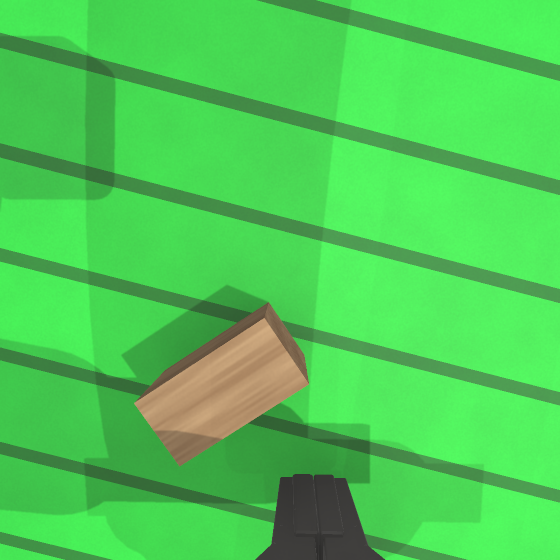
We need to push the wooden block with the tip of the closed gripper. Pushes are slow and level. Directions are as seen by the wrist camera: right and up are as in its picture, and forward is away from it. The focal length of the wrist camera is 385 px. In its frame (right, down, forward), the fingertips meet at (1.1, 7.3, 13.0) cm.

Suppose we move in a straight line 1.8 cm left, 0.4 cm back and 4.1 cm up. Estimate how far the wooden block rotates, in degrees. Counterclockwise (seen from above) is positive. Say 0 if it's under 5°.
13
